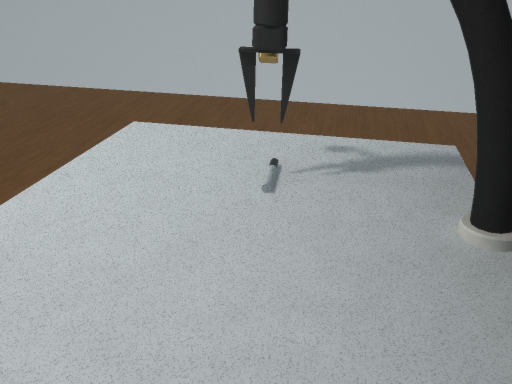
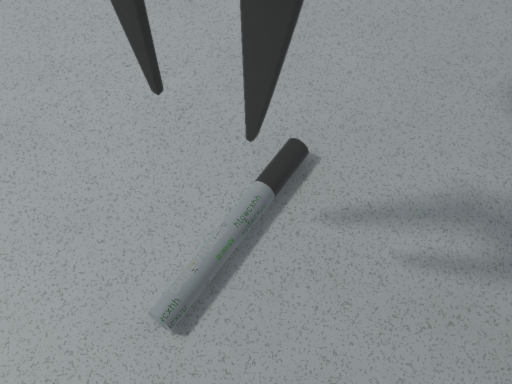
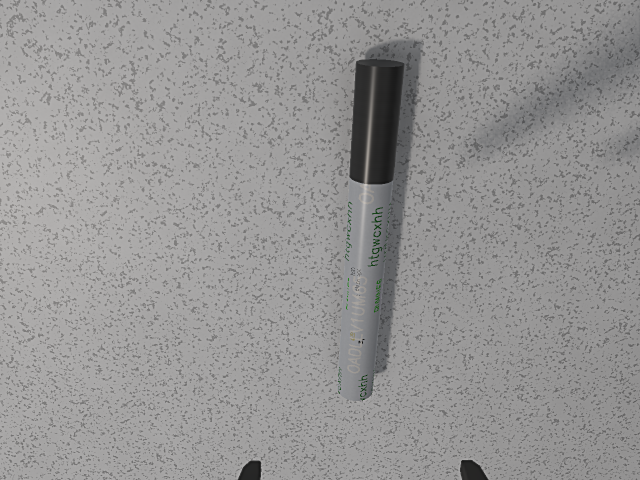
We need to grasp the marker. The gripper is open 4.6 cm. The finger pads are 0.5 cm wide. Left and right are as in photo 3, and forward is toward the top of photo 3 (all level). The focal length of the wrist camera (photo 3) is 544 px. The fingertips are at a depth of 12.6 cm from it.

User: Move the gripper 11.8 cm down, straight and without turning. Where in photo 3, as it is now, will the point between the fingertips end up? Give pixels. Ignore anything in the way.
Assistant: (340, 238)

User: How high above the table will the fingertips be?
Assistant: -1.1 cm

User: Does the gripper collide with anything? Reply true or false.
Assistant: true

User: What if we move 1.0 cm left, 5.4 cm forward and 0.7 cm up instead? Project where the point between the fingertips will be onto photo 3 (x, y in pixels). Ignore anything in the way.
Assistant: (314, 277)

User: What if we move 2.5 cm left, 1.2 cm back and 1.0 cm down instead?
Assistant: (258, 469)

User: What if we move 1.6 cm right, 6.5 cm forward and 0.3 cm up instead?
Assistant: (466, 210)

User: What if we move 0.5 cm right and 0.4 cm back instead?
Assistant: (382, 477)
